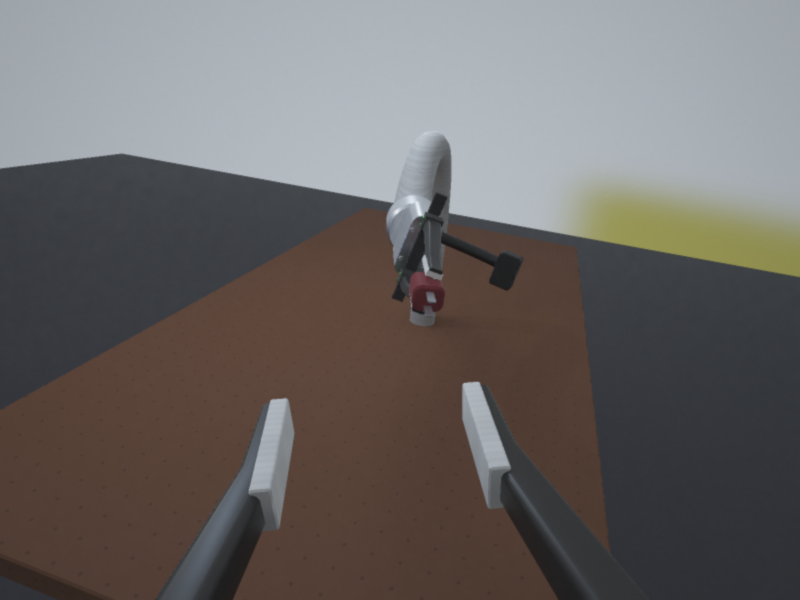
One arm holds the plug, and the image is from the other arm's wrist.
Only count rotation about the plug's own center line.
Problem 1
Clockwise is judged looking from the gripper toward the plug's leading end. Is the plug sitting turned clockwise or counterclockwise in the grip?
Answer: clockwise
